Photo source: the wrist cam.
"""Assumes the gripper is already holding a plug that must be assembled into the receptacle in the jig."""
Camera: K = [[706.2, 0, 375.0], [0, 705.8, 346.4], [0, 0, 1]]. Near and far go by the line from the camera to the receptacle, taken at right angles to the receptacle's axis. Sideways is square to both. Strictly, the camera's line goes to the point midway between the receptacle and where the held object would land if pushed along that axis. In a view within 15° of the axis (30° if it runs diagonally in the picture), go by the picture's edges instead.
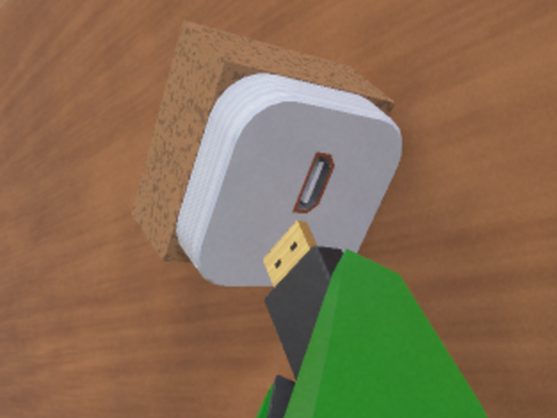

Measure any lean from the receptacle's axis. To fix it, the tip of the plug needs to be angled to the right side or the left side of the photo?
It needs to be angled to the left side.
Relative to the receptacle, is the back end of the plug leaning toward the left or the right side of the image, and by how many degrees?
Toward the left side, 16 degrees
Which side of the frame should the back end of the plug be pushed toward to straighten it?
Right
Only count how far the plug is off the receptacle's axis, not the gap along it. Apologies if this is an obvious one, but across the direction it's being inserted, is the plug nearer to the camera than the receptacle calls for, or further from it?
nearer
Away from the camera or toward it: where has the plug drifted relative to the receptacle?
Toward it
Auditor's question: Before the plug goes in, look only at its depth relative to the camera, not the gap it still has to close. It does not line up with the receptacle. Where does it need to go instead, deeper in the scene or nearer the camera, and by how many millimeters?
Deeper in the scene, 10.1 mm
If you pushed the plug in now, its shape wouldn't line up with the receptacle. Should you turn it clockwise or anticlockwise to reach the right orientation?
Turn it anticlockwise.
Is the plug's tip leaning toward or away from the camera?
It's leaning toward the camera.
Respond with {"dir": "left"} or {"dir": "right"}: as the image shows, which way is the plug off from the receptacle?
{"dir": "left"}
